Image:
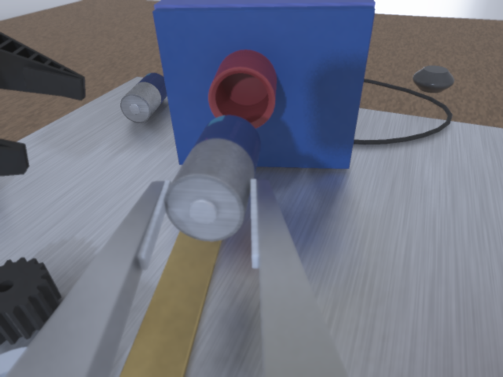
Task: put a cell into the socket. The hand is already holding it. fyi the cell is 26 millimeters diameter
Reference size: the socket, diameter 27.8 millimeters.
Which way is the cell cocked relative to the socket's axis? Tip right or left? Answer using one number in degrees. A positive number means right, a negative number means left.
4

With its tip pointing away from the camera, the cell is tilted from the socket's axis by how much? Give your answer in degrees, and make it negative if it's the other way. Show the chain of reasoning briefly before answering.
If it were straight, the cell would be seen about 31° from end-on
It's seen about 27° from end-on
Its rear end leans 31 - 27 = 4° closer to the camera, so its tip points farther from the camera
Answer: 4

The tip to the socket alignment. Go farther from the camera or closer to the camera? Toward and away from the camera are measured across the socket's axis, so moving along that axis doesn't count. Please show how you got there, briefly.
Tip at (231, 143), socket at (241, 101)
Gap along the axis ≈ 39.0 mm
Pushed straight in, it lands at (240, 105)
Its miss has a component of 4.6 px farther from the camera
Scale that way ≈ 1.8 px/mm
Offset = 4.6 / 1.8 = 2.6 mm
Answer: Closer
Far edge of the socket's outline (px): (235, 124)
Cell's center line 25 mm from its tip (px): (219, 171)
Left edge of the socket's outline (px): (215, 94)
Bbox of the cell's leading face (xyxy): [201, 114, 260, 169]
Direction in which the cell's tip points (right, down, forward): [0.13, -0.53, 0.84]
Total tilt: 6°
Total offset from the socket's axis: 2.6 mm
